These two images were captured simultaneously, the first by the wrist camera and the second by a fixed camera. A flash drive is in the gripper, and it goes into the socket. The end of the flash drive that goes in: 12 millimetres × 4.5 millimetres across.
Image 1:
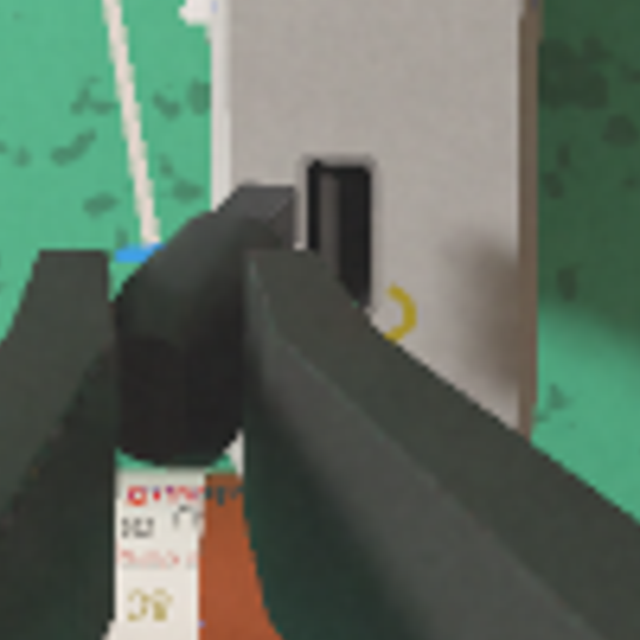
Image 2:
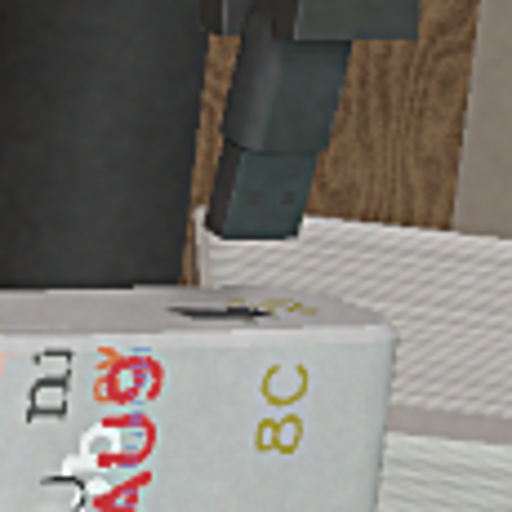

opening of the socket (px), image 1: [337, 236]
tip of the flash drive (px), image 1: [268, 258]
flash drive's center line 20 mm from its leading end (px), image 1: [201, 335]
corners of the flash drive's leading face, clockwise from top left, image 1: [241, 181], [297, 186], [294, 335], [239, 329]
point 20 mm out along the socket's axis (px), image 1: [332, 311]
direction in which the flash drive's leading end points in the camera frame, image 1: [0.33, -0.15, 0.93]
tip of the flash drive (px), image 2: [250, 233]
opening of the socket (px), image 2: [222, 313]
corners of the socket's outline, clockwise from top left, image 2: [169, 309], [249, 307], [275, 316], [195, 319]
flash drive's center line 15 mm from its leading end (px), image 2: [278, 120]
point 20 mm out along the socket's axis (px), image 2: [241, 155]
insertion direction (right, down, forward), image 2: [-0.11, 0.98, 0.14]
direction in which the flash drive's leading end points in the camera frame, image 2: [-0.21, 0.93, 0.29]
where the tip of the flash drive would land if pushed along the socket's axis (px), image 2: [239, 323]
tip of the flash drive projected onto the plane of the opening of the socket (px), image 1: [274, 219]
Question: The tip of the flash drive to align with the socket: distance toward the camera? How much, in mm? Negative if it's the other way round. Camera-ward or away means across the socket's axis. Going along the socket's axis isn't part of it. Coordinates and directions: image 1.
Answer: -0.8
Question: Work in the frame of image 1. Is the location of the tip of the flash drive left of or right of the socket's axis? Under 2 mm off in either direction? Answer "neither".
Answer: left
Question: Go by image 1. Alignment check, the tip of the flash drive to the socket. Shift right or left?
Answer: right
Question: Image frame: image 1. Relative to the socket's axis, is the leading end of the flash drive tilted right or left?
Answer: right
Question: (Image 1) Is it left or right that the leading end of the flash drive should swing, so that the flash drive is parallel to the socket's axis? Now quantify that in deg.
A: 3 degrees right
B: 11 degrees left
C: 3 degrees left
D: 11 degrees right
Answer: B
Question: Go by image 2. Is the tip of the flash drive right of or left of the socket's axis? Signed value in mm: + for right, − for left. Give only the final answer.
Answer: 2.2
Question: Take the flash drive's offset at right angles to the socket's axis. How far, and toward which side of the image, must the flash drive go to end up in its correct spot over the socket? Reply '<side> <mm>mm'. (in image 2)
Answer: left 2.2mm
